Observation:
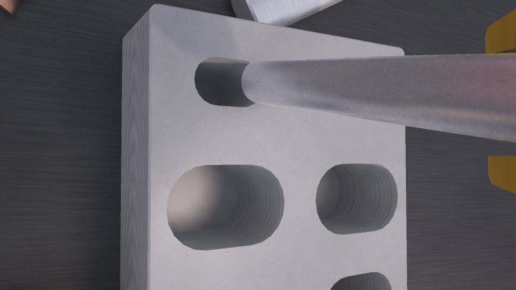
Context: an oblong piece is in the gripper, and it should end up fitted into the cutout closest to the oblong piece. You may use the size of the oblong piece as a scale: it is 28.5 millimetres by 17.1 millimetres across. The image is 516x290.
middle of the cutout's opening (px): (230, 82)
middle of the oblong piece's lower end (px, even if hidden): (271, 82)
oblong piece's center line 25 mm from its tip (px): (308, 84)
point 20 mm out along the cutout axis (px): (253, 74)
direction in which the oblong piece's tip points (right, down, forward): [-0.49, -0.16, 0.86]
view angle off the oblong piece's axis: 31°
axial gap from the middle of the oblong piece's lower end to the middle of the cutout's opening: 14 mm
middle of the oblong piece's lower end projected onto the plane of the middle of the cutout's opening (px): (254, 87)
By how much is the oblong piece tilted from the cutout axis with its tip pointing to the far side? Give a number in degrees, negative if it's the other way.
4
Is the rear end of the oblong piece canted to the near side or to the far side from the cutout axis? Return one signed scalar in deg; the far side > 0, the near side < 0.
-4
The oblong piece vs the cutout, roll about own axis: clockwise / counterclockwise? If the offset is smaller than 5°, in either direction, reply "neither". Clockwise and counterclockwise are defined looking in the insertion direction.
neither
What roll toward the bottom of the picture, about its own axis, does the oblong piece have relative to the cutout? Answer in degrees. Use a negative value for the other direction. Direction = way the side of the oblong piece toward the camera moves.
0
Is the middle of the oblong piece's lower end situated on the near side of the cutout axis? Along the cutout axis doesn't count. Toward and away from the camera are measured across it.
no
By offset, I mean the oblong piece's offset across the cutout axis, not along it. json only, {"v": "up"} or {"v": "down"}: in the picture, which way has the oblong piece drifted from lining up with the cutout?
{"v": "down"}
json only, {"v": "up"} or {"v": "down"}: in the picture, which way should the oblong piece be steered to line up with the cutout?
{"v": "up"}
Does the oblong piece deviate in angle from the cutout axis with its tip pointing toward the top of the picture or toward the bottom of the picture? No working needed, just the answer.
up
